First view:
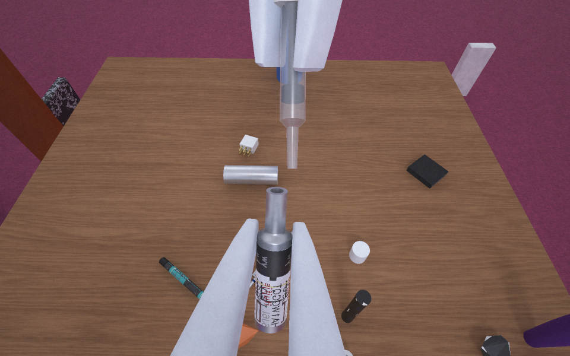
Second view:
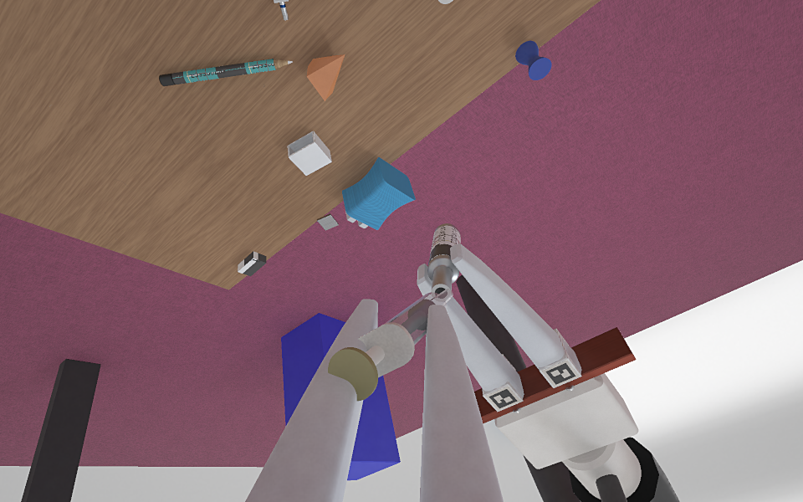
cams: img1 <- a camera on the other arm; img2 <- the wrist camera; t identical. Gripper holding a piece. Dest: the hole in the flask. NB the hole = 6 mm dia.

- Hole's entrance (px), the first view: (277, 190)
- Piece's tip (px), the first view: (292, 168)
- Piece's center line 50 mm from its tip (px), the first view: (293, 54)
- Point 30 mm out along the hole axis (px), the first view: (280, 121)
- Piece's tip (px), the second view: (448, 293)
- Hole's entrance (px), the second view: (441, 293)
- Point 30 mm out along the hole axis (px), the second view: (437, 330)
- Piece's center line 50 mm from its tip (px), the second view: (405, 329)
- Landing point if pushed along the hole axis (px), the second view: (449, 283)
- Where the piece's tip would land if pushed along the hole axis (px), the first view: (290, 189)
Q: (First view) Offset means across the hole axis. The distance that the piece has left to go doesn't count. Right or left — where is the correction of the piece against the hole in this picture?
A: Left
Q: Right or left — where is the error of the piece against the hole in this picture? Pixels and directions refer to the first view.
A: Right
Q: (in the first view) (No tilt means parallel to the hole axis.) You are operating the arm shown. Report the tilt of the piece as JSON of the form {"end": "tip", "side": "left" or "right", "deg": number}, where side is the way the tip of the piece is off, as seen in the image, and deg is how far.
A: {"end": "tip", "side": "right", "deg": 3}
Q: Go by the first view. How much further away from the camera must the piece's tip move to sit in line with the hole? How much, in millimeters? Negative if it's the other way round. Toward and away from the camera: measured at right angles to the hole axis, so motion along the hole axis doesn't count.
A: -2
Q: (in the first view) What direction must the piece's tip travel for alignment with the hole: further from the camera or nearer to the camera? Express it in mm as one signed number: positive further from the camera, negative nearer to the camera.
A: -2
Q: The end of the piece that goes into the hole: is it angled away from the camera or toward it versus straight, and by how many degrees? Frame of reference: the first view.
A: Toward the camera, 20°
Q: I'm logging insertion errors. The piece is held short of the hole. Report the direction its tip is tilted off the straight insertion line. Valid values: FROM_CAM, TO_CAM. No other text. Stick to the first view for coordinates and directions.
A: TO_CAM
